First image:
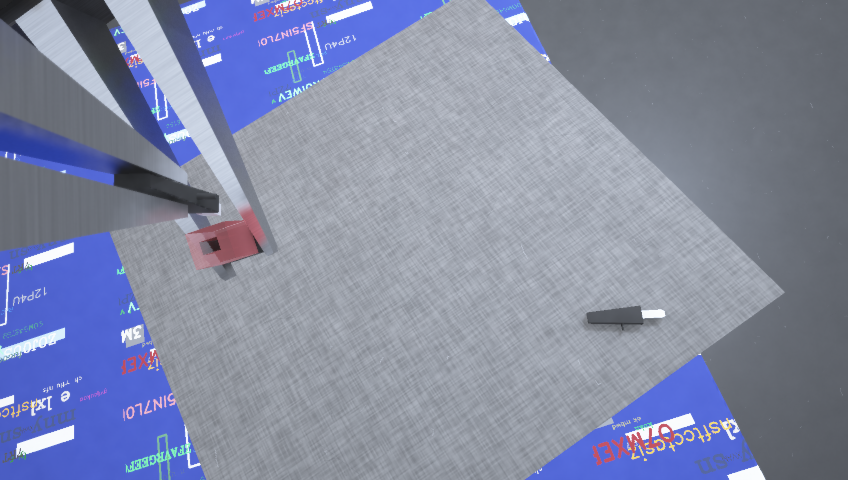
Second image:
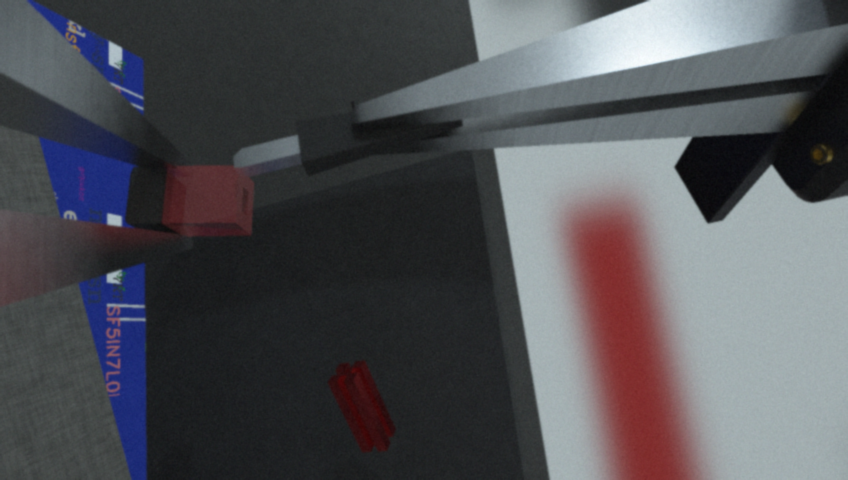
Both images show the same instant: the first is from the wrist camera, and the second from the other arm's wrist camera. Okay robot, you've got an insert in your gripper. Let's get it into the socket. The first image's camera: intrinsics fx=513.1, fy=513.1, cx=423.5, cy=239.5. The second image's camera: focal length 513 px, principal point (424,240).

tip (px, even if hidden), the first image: (214,210)
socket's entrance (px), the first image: (210,246)
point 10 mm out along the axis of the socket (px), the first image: (190,248)
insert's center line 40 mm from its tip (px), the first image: (152,188)
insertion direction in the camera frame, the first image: [0.12, -0.07, 0.99]
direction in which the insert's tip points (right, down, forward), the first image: [-0.07, 0.07, 1.00]
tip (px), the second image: (235,165)
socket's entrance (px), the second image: (245,201)
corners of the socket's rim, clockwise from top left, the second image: (243,186), (248,192), (247,216), (241,211)
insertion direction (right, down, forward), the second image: [-1.00, 0.02, -0.03]
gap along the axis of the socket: 0.6 mm
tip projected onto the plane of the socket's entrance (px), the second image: (233,165)
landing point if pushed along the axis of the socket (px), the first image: (215,210)
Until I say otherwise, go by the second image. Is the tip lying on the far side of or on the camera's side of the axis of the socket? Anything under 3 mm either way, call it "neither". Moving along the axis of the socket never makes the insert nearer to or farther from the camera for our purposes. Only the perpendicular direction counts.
camera's side
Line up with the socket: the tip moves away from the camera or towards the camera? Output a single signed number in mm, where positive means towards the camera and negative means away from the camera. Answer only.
-7.0
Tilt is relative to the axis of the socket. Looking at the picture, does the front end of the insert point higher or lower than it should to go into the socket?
lower
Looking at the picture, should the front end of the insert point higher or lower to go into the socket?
higher
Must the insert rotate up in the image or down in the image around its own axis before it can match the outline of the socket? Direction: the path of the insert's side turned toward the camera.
down
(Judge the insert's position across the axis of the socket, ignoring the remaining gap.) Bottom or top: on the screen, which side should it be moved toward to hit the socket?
bottom
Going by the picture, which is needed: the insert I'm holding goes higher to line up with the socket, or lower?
lower
